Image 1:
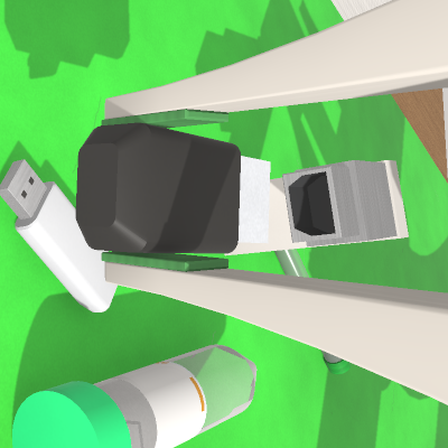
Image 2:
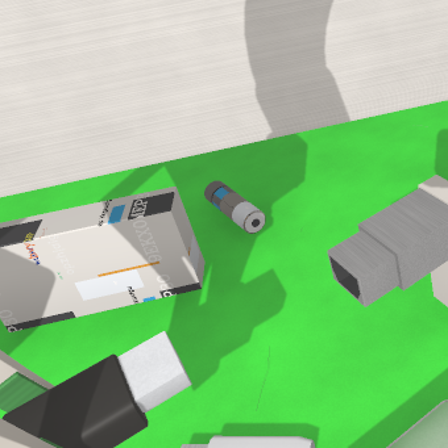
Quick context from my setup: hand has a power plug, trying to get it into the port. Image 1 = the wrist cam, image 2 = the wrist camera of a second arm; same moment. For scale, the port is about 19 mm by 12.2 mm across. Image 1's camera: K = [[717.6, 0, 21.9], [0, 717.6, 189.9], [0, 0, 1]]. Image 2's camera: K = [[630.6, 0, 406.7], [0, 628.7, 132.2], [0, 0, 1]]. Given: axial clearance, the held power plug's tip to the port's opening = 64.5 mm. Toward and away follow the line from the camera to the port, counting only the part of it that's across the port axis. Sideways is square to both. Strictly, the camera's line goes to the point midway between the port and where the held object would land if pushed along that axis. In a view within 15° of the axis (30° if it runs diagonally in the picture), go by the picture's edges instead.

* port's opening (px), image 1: [310, 205]
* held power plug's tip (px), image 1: [245, 202]
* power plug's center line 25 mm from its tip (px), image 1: [187, 195]
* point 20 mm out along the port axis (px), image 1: [284, 206]
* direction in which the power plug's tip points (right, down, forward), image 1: [0.71, 0.07, 0.70]
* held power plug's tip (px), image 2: [180, 360]
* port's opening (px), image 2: [345, 278]
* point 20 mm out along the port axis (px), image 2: [301, 306]
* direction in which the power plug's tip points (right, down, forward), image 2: [0.81, -0.41, 0.42]
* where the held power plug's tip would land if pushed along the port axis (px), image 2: [340, 261]
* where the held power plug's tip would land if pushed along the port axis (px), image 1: [339, 199]

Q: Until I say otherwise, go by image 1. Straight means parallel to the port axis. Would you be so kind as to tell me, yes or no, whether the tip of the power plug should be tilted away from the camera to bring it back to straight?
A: Yes

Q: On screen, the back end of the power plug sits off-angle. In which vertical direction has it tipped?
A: Up

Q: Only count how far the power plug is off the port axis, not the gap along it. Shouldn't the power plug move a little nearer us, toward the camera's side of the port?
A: No

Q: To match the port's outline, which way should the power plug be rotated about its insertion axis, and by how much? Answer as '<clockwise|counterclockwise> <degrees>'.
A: counterclockwise 8.7

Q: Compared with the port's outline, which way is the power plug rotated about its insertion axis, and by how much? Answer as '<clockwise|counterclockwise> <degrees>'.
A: clockwise 8.7

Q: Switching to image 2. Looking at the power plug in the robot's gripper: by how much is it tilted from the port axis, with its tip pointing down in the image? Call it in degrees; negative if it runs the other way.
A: 1.2

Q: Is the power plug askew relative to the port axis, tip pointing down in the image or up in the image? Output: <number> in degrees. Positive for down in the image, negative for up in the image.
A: 1.2
